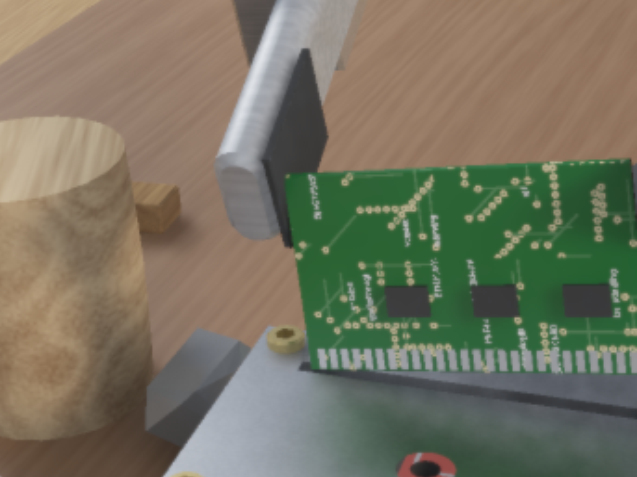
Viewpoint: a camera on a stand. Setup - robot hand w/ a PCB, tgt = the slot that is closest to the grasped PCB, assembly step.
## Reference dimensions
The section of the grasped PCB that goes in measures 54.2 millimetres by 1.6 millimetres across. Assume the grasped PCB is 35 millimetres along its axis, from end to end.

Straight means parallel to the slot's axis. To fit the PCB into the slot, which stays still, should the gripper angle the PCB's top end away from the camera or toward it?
Angle the top end 8 degrees toward the camera.

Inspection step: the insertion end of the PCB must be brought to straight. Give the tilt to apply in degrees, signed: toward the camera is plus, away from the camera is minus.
-8°

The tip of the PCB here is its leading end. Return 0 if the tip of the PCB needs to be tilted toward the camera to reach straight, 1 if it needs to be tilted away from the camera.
1

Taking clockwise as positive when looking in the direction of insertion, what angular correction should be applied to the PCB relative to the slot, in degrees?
3°

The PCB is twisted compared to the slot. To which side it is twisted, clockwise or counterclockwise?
Counterclockwise

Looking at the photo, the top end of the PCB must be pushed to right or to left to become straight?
right

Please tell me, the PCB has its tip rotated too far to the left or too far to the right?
Too far to the right.

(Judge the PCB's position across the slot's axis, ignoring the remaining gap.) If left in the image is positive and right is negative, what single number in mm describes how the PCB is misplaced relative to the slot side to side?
-1.8 mm

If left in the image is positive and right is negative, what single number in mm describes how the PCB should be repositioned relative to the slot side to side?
+1.8 mm

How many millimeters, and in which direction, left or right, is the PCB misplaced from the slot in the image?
1.8 mm, right
